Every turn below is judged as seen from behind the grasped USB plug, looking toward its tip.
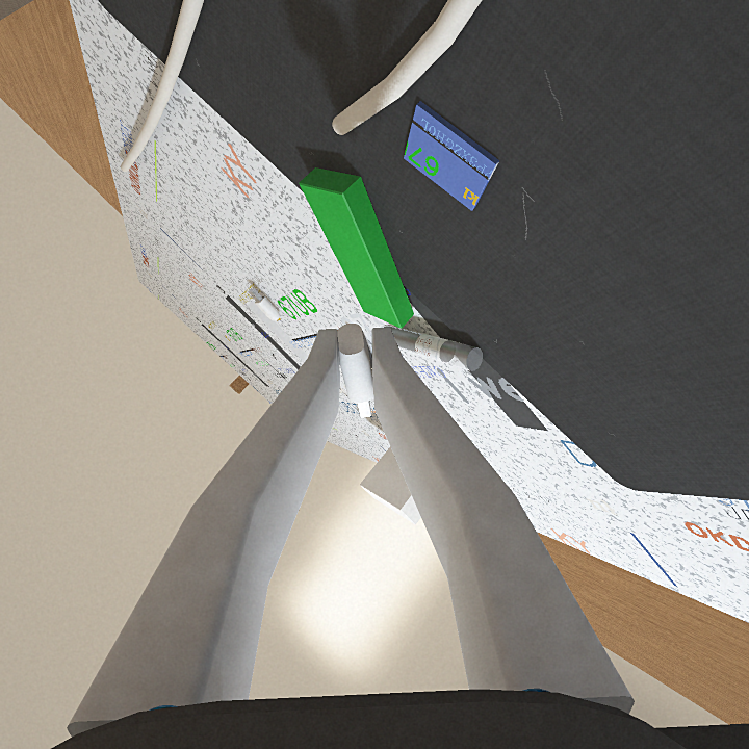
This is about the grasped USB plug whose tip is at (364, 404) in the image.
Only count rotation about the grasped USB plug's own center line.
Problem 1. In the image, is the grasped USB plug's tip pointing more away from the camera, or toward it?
Away

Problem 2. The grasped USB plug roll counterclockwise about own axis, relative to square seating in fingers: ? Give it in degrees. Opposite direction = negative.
5
